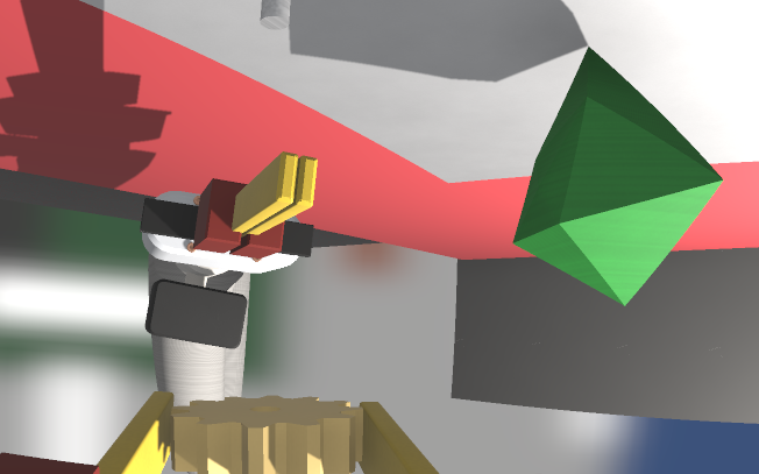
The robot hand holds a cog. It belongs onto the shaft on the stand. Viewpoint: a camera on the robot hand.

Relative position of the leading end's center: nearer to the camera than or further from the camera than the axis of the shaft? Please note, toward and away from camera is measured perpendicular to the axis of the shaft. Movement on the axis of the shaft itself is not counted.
Further
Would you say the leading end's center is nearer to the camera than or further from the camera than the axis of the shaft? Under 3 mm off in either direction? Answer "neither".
Further
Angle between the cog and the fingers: 84.5°
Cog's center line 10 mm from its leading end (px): (265, 446)
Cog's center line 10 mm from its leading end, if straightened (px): (263, 446)
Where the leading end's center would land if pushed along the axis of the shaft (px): (282, 85)
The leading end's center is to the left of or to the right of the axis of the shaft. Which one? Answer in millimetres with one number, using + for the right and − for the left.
2.9
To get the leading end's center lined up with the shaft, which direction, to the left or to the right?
Left
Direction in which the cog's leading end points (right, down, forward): [-0.01, -1.00, 0.09]
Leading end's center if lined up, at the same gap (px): (251, 437)
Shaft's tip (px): (274, 23)
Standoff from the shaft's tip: 87.1 mm
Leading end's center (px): (265, 409)
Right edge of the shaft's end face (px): (289, 23)
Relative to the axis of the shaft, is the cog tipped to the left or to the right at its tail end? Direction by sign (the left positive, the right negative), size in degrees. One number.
-3.5
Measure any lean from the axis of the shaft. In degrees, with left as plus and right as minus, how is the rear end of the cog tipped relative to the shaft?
-3.5°
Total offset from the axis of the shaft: 35.6 mm
